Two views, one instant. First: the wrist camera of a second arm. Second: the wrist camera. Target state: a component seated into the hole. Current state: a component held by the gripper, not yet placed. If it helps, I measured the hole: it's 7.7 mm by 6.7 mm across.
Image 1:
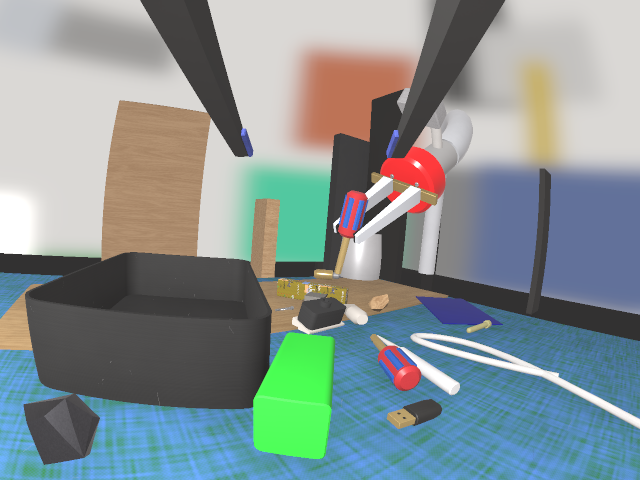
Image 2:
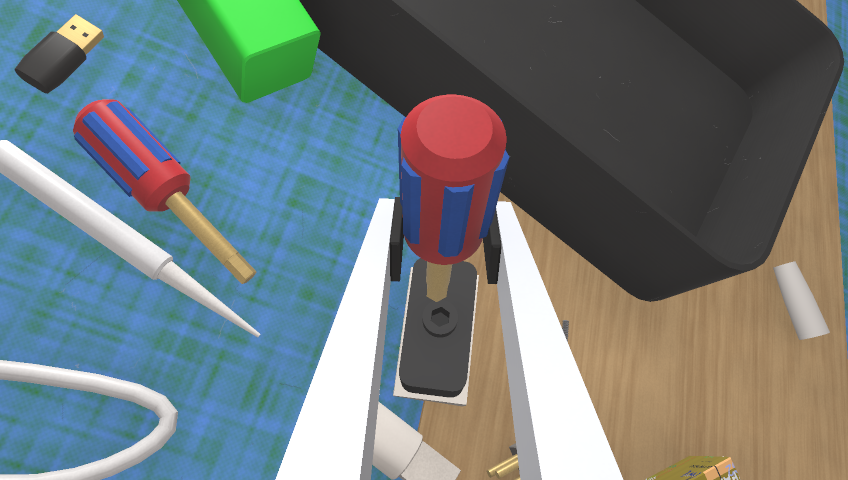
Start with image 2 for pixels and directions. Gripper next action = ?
Swing the component's rear end 5° down in the image, pivoting on its tip. Turn it 6° clockwise, as seen from its rear end. Move the component 0.002 m right. Then push it straight in.
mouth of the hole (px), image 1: (326, 300)
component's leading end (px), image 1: (337, 273)
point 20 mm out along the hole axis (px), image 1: (331, 284)
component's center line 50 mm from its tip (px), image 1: (349, 227)
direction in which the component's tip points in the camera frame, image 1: [-0.21, 0.92, 0.32]
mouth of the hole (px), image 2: (440, 316)
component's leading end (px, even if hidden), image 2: (436, 292)
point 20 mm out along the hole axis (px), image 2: (442, 302)
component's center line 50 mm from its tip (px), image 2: (444, 217)
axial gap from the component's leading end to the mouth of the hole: 0.034 m
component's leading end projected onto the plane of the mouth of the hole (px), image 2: (434, 317)
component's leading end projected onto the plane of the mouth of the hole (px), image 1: (327, 301)

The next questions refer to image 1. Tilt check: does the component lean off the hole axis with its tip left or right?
right

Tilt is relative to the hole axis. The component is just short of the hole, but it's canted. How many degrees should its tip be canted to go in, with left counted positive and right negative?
+4°
